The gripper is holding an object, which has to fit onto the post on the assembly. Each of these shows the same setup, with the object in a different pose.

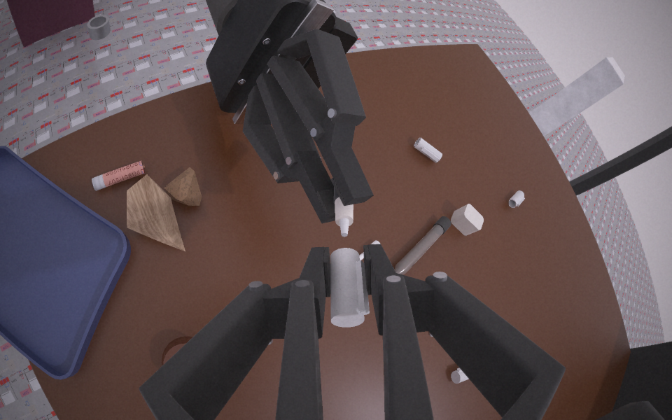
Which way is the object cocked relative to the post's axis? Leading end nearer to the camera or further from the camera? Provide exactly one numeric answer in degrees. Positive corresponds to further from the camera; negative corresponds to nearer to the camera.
2
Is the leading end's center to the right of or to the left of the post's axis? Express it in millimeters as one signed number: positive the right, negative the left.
0
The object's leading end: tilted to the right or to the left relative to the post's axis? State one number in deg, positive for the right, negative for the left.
-2
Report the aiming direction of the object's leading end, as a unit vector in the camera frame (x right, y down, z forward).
[-0.02, -0.70, 0.71]

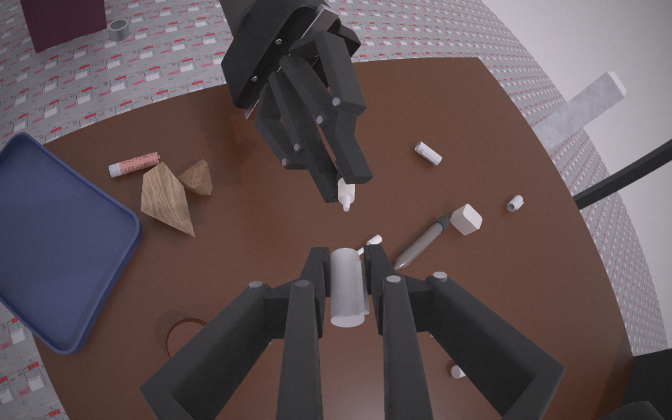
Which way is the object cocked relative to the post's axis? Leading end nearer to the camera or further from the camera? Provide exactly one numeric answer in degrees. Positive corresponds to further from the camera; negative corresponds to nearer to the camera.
-2
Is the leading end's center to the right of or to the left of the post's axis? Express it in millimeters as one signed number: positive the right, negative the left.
0
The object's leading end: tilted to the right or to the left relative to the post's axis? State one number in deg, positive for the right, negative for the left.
-3
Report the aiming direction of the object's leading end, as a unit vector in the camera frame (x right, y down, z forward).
[-0.02, -0.70, 0.71]

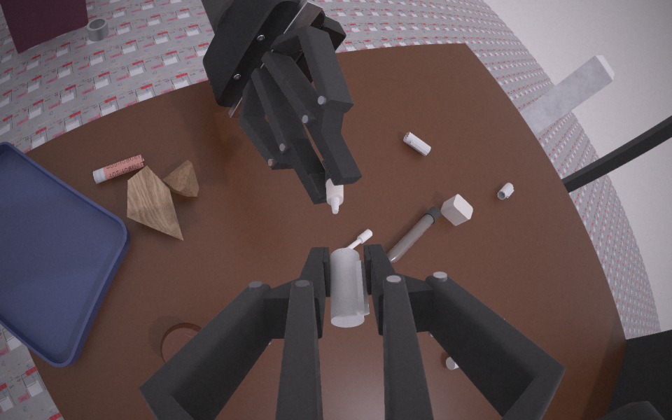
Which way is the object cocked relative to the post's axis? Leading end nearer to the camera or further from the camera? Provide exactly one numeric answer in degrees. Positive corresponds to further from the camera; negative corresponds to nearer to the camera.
0
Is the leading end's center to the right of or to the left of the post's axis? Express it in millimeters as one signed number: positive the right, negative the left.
4
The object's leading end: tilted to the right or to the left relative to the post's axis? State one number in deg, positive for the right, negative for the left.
0
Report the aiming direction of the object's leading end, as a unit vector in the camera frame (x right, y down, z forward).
[-0.02, -0.71, 0.70]

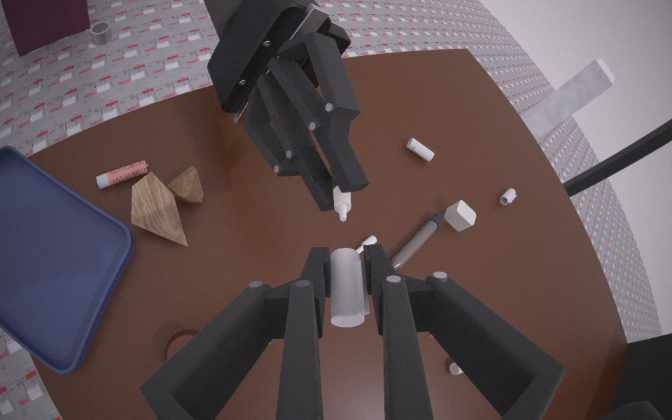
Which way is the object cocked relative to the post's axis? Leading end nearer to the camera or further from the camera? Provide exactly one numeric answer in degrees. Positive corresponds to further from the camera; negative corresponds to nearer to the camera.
0
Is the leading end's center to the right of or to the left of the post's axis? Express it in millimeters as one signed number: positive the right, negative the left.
0
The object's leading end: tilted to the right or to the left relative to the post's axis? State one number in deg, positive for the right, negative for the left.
0
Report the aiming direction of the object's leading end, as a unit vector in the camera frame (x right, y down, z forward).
[-0.02, -0.70, 0.71]

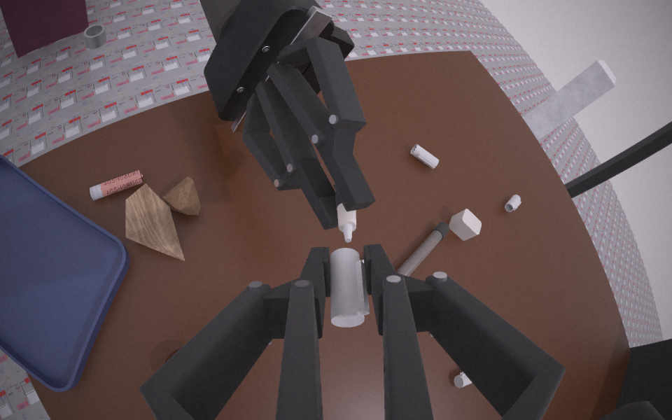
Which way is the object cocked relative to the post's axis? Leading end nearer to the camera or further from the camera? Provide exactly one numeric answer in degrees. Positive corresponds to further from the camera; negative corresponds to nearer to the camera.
0
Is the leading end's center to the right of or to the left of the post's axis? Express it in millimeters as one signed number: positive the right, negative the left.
-2
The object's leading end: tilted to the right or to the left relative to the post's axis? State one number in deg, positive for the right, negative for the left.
0
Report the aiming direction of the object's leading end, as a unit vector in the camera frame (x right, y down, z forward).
[-0.02, -0.71, 0.71]

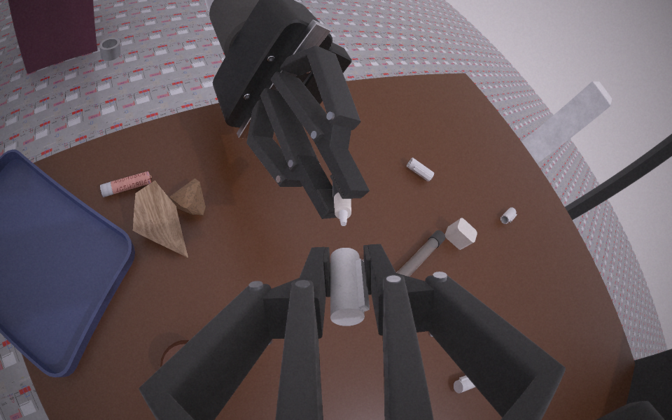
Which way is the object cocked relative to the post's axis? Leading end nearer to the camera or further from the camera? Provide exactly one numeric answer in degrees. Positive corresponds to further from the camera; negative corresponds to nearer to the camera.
0
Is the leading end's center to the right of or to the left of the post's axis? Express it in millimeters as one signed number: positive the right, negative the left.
0
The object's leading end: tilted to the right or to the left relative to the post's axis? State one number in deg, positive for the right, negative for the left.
0
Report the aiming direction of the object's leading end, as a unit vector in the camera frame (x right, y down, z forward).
[-0.01, -0.63, 0.78]

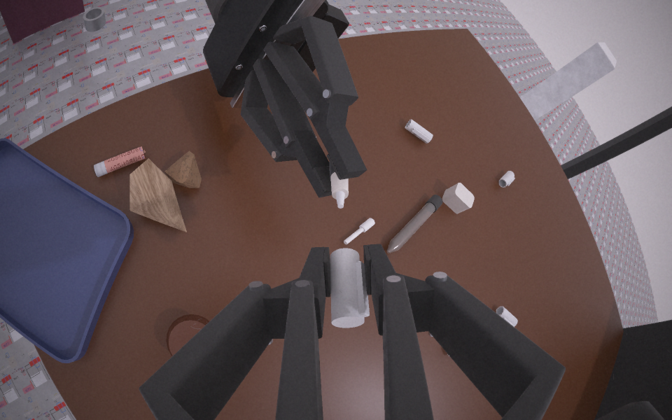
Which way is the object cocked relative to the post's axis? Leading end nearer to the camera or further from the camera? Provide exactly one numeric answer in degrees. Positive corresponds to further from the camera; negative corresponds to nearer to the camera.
0
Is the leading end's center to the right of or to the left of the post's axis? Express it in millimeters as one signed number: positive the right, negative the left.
1
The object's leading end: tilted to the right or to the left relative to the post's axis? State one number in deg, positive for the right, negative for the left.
0
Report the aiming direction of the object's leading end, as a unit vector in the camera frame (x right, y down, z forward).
[-0.03, -0.75, 0.66]

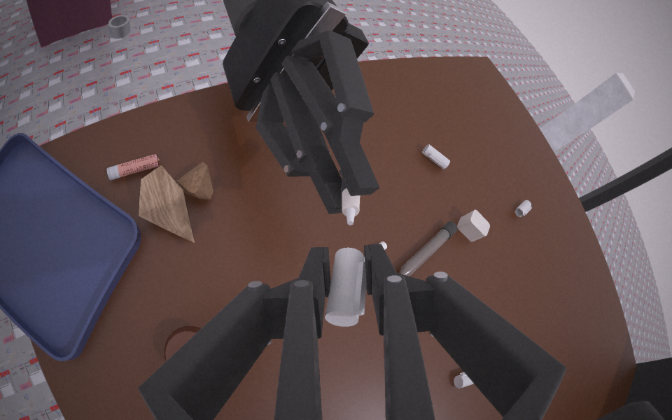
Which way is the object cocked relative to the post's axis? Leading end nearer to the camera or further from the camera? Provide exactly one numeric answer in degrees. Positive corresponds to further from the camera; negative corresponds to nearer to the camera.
1
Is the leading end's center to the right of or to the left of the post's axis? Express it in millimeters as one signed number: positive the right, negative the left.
0
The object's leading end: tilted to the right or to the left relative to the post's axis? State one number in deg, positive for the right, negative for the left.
4
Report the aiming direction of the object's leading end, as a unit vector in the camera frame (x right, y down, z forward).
[0.12, -0.68, 0.72]
